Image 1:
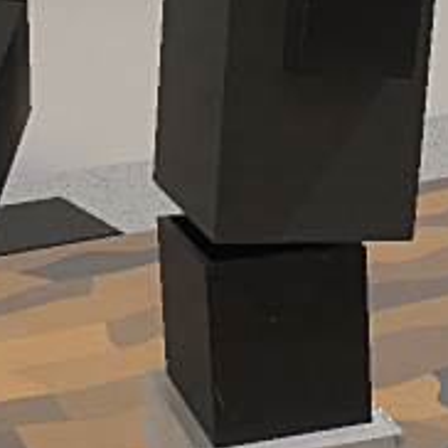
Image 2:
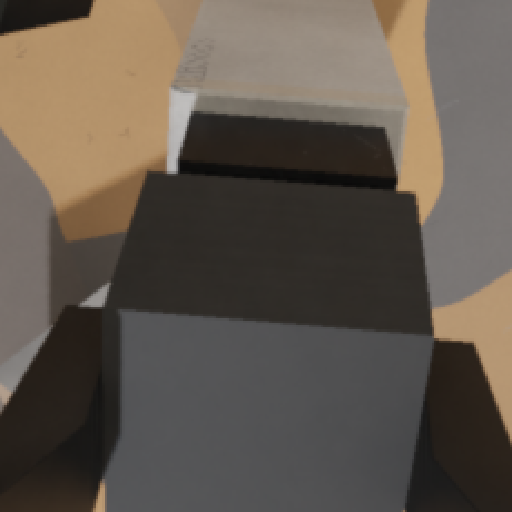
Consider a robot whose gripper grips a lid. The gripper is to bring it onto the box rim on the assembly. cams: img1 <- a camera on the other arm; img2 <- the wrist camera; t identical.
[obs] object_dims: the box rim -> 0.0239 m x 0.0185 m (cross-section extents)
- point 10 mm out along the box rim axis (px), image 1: [251, 147]
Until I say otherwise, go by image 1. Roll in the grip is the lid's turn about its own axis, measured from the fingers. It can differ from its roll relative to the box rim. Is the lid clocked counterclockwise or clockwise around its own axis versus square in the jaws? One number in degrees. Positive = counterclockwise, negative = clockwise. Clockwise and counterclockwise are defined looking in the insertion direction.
1
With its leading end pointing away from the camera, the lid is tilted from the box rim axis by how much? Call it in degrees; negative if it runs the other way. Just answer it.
-1
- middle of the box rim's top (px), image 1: [255, 230]
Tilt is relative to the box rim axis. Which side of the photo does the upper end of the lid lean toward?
The right.
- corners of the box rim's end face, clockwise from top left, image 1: [156, 216], [296, 199], [366, 246], [205, 267]
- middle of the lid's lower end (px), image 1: [274, 210]
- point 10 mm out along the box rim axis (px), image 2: [279, 284]
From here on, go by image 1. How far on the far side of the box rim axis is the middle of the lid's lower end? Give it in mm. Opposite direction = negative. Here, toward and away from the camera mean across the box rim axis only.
0.2
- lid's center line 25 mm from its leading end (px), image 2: [261, 404]
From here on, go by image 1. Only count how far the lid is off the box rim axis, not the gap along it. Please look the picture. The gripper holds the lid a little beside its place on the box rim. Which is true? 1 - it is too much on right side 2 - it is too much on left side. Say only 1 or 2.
1
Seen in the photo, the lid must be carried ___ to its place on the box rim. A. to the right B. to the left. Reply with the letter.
B
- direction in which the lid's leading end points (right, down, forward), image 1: [-0.07, 0.99, 0.15]
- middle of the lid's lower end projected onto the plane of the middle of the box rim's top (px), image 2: [273, 268]
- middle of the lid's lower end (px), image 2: [273, 276]
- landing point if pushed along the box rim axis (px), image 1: [275, 228]
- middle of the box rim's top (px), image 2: [280, 249]
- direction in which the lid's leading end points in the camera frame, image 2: [0.06, -0.56, 0.82]
